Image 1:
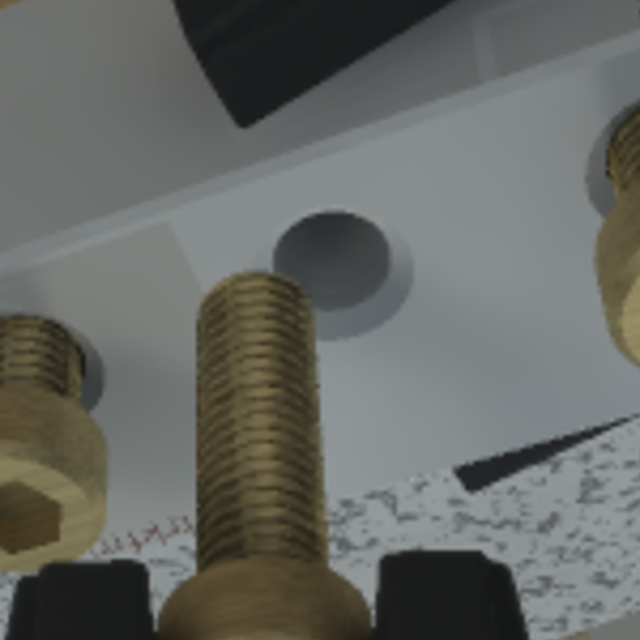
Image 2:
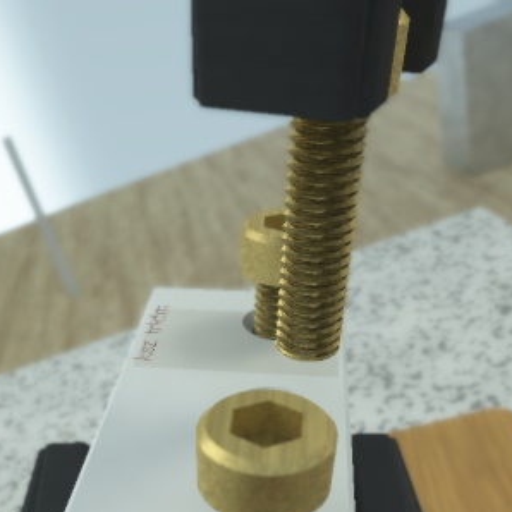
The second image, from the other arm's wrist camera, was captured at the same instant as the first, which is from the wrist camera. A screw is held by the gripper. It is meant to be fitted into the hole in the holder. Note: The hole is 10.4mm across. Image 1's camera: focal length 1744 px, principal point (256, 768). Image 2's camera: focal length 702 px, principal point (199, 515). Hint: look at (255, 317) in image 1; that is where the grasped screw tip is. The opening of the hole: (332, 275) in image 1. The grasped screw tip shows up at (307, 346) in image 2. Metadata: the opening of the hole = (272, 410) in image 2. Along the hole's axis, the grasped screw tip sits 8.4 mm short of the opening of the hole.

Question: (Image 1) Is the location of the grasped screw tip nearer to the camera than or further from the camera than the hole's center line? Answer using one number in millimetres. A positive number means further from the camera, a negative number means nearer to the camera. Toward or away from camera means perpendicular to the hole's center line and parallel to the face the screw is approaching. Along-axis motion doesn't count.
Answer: -2.8

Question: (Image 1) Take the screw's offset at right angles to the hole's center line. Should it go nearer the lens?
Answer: No

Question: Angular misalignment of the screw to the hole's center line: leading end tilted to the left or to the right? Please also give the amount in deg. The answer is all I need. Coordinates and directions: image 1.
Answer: 0 deg

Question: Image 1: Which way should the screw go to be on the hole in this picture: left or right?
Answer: right
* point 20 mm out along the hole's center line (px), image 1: (343, 434)
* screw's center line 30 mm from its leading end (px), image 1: (263, 585)
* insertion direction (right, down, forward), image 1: [-0.02, -0.80, 0.60]
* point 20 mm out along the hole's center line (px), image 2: (279, 289)
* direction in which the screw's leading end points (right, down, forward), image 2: [0.02, 0.74, 0.68]
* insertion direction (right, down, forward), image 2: [0.02, 0.74, 0.68]
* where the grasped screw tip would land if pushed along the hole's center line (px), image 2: (302, 393)
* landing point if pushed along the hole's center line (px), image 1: (253, 253)
